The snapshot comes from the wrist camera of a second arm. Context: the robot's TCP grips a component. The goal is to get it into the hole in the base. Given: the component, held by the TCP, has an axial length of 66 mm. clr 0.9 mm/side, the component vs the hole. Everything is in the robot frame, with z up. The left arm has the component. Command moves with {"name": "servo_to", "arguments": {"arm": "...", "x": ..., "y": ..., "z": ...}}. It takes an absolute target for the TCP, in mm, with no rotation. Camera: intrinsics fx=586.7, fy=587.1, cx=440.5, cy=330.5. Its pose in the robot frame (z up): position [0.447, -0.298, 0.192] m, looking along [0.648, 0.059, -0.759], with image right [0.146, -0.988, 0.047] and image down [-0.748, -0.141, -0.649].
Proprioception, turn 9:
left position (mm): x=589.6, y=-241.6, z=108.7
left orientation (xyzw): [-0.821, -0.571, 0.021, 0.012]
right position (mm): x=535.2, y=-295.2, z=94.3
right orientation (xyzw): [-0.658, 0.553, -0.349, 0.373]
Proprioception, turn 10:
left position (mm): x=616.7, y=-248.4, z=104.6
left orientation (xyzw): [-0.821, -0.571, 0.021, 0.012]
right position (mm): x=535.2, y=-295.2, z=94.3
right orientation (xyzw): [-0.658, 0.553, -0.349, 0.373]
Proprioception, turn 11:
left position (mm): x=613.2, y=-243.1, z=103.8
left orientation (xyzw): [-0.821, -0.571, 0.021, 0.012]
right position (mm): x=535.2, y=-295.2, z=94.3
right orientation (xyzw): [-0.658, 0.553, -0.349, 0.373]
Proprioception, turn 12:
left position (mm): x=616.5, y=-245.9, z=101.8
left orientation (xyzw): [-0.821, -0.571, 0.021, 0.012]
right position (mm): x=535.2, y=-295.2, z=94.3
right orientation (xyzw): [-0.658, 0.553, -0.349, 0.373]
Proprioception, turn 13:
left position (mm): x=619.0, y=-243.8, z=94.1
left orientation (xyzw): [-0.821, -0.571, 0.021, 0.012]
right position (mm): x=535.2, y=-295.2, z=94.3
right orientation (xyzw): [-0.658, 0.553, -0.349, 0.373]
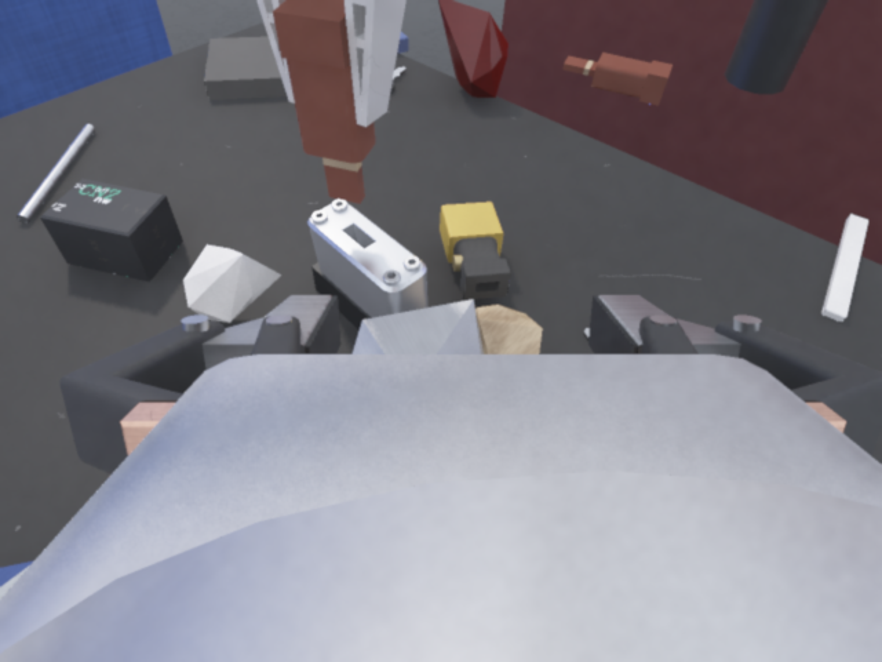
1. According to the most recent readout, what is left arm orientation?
[-0.821, -0.571, 0.021, 0.012]
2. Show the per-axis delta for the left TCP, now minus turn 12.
x=2.5, y=2.1, z=-7.7
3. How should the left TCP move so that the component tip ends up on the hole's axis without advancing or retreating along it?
{"name": "servo_to", "arguments": {"arm": "left", "x": 616.9, "y": -246.5, "z": 94.1}}
